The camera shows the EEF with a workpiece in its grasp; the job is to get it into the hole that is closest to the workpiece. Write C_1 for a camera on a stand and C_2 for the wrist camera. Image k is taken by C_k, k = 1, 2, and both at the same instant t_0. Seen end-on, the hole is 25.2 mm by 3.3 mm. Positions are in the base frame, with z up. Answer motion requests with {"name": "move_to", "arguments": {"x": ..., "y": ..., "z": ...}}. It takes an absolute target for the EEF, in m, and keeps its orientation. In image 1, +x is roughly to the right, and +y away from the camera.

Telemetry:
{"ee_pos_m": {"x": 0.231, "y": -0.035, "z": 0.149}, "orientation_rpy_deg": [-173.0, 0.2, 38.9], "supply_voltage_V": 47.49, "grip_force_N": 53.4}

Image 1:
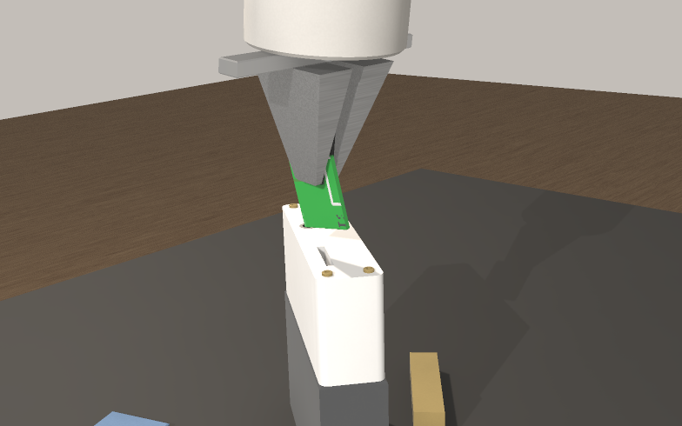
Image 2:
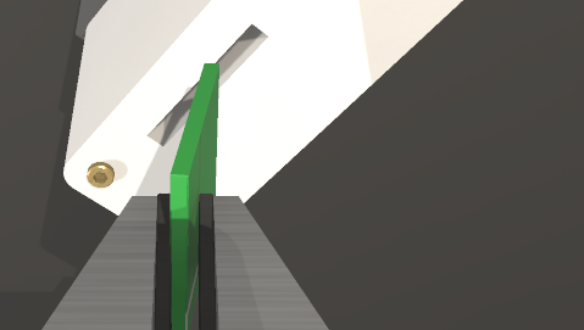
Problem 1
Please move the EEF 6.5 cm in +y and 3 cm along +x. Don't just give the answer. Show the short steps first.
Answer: Now at {"x": 0.231, "y": -0.035, "z": 0.149}
Move by {"x": 0.030, "y": 0.065, "z": 0.000}
x: 0.231 + 0.030 = 0.261
y: -0.035 + 0.065 = 0.030
z: 0.149 + 0.000 = 0.149
So: {"name": "move_to", "arguments": {"x": 0.261, "y": 0.030, "z": 0.149}}
